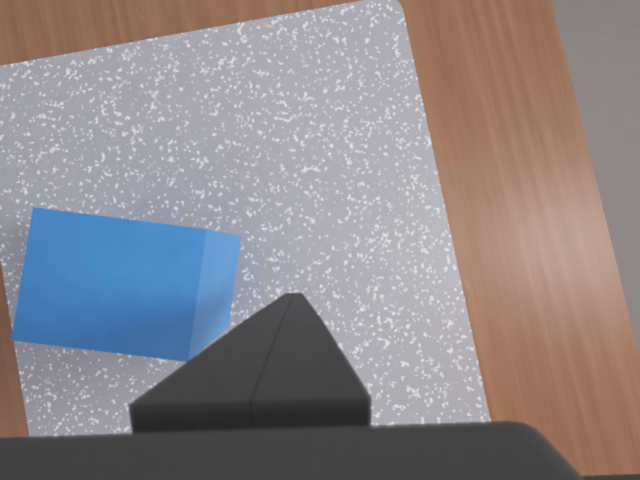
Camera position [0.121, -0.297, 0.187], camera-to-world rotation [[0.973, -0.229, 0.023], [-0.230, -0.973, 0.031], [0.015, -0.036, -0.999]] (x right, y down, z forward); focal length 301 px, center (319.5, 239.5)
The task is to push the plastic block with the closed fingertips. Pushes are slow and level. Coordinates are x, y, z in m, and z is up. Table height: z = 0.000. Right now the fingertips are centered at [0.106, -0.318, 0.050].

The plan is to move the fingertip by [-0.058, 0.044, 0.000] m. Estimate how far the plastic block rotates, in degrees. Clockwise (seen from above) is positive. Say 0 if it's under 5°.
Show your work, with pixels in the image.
The push goes from [294, 303] to [147, 238].
In the image, it goes mostly left.
The center of mass is at [149, 277]. Projected to the push's height, it's at [123, 281].
The push's line passes above the center of mass.
Pushing left, above the center of mass, turns it counterclockwise.
Answer: -23
